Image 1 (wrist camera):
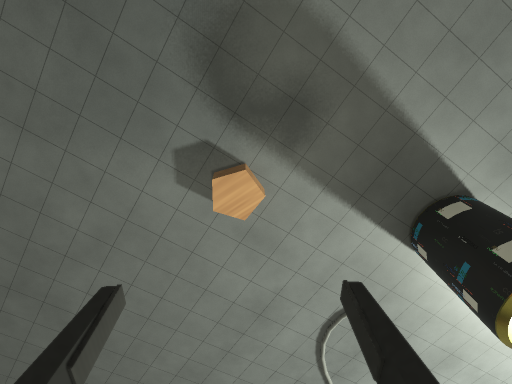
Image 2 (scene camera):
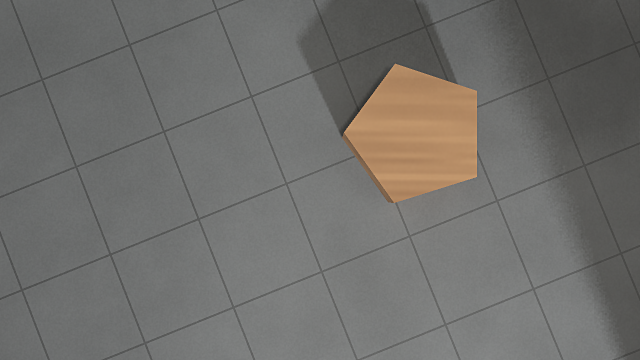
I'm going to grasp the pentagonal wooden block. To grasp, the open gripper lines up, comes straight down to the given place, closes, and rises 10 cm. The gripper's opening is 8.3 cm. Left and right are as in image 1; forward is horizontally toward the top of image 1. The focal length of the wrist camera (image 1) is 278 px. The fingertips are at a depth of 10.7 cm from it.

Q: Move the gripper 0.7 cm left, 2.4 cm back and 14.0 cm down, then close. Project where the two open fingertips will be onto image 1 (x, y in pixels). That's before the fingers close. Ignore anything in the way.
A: (186, 199) and (280, 198)

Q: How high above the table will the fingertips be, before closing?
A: 1.0 cm

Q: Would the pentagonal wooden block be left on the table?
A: No

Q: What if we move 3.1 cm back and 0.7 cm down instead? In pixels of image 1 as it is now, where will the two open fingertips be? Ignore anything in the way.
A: (143, 335) and (327, 331)

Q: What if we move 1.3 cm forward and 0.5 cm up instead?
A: (111, 276) and (349, 271)

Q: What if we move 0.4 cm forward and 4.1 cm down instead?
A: (155, 229) and (316, 227)

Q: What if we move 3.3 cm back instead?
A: (138, 354) and (331, 349)

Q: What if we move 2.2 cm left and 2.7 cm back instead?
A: (81, 346) and (281, 340)

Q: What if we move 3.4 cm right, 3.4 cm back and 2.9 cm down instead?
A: (224, 302) and (379, 299)

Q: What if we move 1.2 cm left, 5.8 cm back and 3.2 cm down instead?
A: (145, 333) and (291, 329)
